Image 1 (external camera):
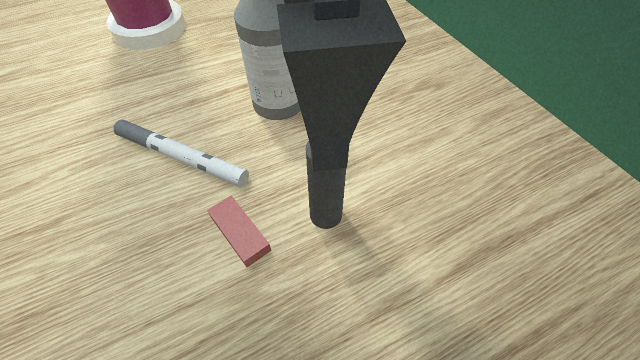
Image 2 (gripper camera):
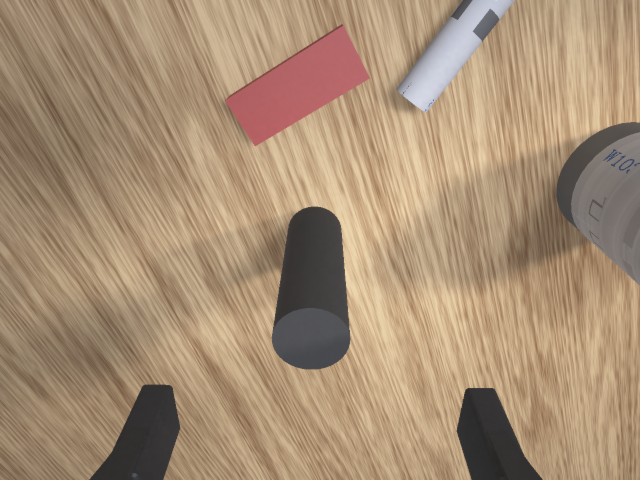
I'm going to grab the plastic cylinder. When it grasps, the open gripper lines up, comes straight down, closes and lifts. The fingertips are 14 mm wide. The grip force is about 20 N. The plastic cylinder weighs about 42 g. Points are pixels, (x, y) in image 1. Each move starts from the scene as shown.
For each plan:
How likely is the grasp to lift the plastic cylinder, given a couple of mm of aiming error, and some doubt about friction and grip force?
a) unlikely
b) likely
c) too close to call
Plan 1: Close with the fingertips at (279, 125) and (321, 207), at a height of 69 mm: a
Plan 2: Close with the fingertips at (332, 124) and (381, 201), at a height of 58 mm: a
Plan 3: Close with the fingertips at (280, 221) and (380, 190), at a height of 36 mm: b
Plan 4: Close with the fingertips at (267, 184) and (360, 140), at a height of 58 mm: c
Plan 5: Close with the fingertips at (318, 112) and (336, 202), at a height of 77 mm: b
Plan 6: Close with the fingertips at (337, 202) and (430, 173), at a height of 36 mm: a
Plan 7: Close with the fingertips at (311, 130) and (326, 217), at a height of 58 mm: b
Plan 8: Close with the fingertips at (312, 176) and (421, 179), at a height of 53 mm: a
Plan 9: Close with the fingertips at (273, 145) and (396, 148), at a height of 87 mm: a
